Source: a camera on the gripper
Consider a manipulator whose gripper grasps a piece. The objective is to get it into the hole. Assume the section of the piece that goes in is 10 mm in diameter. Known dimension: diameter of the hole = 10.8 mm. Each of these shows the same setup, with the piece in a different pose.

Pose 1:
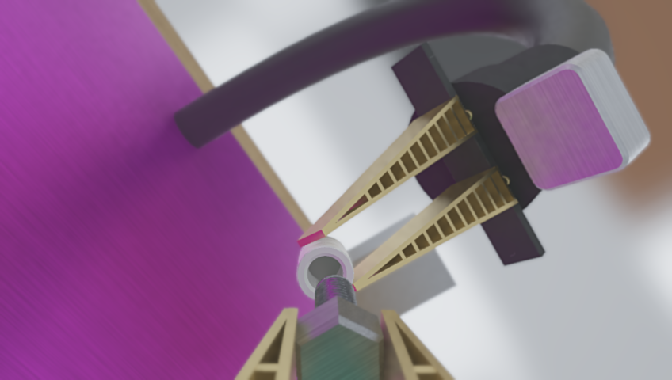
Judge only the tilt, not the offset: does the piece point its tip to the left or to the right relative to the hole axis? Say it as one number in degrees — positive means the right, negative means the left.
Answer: 1

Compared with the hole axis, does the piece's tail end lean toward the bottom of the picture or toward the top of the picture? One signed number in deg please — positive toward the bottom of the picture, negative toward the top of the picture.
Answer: 7

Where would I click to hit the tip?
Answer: [334, 293]

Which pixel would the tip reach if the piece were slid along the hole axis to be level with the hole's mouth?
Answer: [331, 272]

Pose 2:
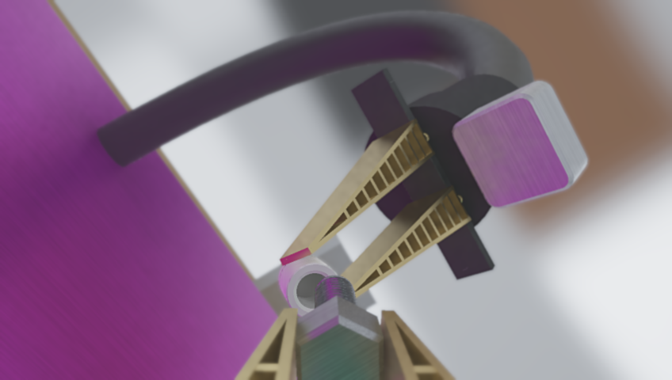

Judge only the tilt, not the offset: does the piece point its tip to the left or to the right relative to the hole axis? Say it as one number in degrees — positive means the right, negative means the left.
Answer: 10

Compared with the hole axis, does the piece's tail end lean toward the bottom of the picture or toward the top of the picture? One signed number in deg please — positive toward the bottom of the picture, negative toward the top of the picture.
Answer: 9

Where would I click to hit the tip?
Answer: [334, 293]

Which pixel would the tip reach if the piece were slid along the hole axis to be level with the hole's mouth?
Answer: [315, 274]
